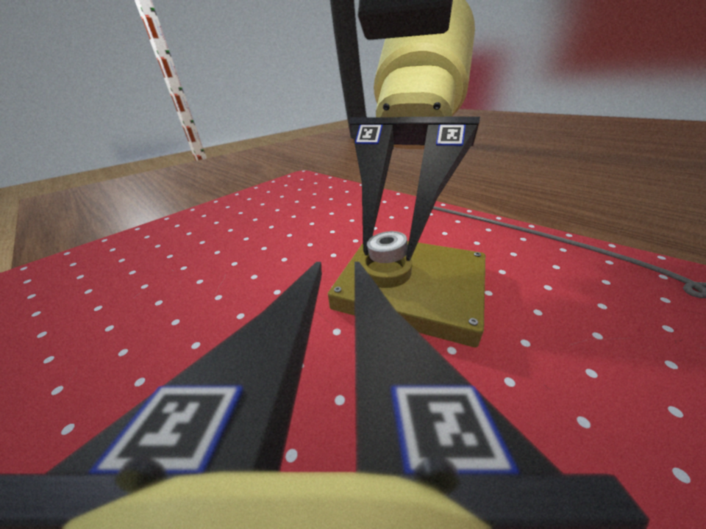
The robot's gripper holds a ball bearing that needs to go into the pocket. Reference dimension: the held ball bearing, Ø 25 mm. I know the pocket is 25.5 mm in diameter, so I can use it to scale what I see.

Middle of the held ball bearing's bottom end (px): (388, 252)
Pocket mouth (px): (385, 260)
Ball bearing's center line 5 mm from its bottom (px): (387, 245)
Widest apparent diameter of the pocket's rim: 39 px
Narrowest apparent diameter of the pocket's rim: 22 px
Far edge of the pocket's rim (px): (385, 250)
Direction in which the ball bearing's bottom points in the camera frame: [0.20, 0.82, 0.53]
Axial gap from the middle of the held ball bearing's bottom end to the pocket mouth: 6.4 mm
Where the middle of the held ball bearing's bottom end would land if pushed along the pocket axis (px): (388, 260)

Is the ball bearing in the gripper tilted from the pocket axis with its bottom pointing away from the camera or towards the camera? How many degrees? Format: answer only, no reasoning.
2° towards

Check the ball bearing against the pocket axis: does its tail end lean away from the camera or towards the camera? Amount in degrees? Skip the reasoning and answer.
2° away

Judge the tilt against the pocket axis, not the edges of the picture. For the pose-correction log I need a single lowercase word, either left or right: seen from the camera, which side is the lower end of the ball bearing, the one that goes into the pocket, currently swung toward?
right

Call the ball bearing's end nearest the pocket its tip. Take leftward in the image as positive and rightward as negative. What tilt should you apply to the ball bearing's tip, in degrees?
9°

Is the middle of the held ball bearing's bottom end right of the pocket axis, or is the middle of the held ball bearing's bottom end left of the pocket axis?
Right

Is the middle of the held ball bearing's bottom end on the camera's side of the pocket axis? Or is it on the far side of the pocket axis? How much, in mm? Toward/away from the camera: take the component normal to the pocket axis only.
0.4 mm to the far side
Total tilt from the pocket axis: 9°
